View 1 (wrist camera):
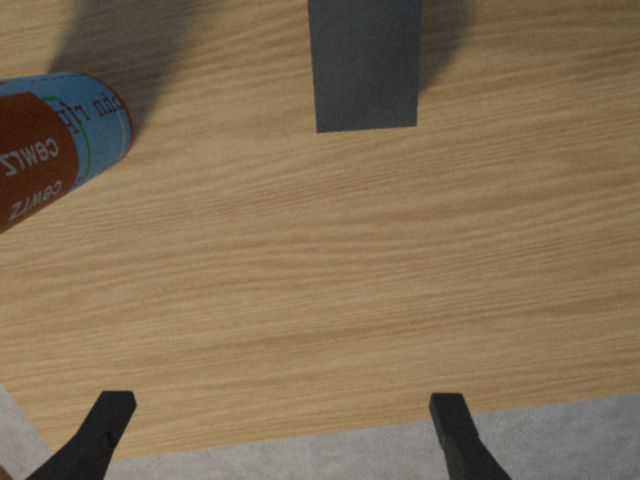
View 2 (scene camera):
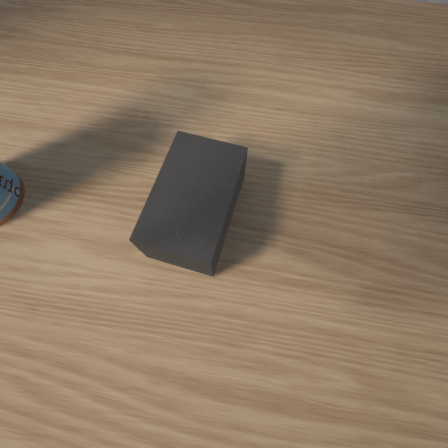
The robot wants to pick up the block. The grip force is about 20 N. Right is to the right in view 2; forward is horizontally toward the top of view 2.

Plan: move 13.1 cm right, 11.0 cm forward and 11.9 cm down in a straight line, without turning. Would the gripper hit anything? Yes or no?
Yes
